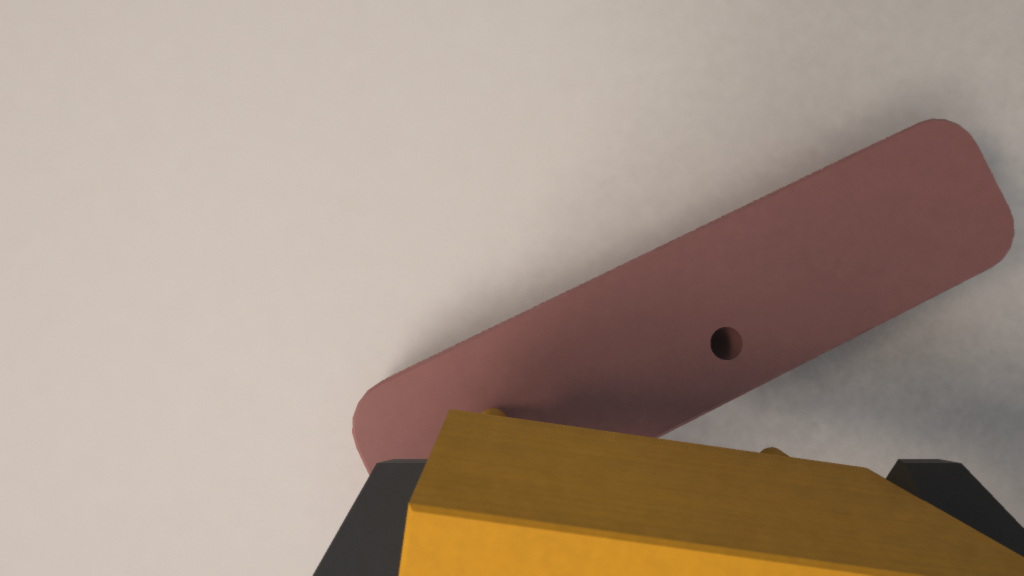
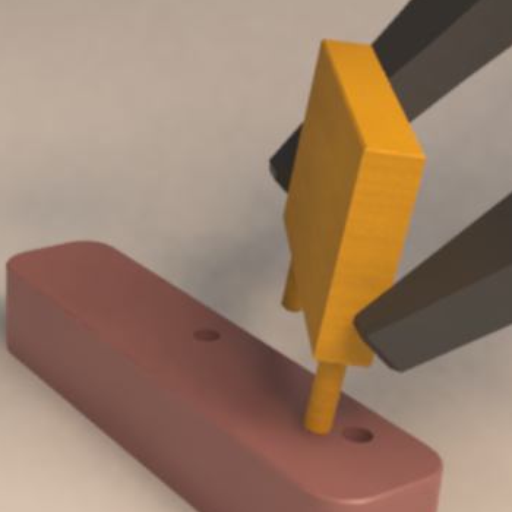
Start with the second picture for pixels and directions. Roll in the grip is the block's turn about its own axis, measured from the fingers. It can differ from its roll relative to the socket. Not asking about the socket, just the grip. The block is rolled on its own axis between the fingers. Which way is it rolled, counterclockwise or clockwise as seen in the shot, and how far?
Clockwise, 8°

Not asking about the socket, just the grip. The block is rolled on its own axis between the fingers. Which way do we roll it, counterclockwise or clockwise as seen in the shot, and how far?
Counterclockwise, 8°

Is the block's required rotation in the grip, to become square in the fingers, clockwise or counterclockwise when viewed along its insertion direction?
Counterclockwise

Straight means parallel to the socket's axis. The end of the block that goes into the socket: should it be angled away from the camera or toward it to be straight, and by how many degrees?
Toward the camera, 2°

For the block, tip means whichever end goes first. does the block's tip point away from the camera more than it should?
yes

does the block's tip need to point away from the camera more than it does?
no

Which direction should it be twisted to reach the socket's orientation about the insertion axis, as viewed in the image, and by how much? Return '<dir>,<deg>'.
counterclockwise,34

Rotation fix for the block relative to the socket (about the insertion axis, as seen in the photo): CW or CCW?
CCW

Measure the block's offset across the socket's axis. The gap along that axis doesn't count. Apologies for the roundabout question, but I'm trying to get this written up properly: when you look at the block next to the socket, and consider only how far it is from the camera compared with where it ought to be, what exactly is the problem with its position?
It's too far from the camera

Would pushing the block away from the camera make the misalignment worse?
Yes

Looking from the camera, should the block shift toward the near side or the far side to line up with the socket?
Near side

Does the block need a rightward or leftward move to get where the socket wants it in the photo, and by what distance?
Leftward, 4 mm

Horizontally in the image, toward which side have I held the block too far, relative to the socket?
The right.

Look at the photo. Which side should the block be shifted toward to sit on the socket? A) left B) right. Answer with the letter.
A

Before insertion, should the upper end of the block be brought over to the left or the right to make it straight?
left

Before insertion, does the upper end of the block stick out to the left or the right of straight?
right

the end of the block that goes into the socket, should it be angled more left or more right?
right
